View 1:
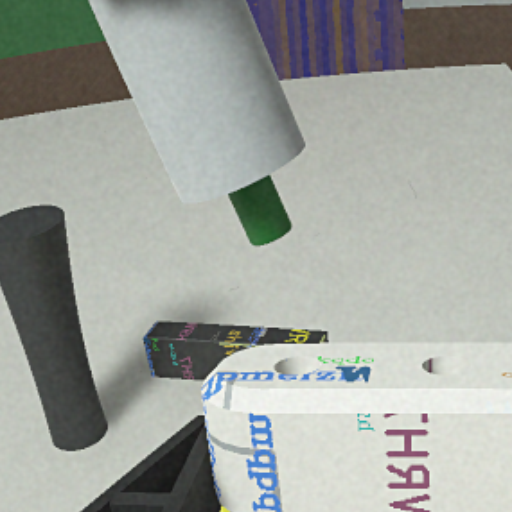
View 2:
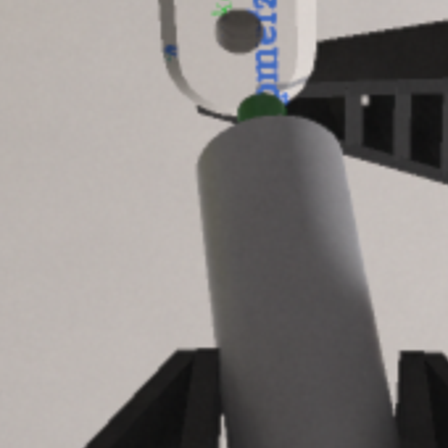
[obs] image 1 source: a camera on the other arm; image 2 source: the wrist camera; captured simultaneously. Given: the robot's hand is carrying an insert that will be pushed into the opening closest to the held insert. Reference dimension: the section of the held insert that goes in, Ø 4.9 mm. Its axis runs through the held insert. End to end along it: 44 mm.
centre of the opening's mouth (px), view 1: (297, 365)
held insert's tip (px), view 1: (271, 235)
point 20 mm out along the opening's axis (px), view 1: (285, 196)
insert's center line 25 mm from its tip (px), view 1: (176, 20)
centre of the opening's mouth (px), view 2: (238, 31)
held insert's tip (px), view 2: (260, 108)
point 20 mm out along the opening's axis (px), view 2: (227, 116)
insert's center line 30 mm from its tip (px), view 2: (299, 357)
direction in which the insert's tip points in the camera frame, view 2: [-0.16, -0.79, 0.59]
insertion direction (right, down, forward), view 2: [-0.03, -0.58, 0.82]
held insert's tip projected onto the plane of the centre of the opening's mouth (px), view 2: (266, 40)
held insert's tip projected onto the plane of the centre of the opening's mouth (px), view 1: (283, 376)

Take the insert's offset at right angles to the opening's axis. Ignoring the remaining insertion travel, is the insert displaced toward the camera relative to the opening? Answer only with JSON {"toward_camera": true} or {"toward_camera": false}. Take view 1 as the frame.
{"toward_camera": true}

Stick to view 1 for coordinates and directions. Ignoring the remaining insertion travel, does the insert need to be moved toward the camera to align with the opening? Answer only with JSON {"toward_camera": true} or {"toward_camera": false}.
{"toward_camera": false}

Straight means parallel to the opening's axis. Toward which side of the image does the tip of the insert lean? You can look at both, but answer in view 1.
Right

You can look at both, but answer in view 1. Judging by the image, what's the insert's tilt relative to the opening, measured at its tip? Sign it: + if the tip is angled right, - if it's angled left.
19.5°

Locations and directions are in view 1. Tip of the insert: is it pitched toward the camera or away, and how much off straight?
Away, 3.8°

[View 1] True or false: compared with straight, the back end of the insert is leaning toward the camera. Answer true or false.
true

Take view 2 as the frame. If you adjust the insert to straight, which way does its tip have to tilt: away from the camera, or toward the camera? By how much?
Away from the camera, 17.2 degrees

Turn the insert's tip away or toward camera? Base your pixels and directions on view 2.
away
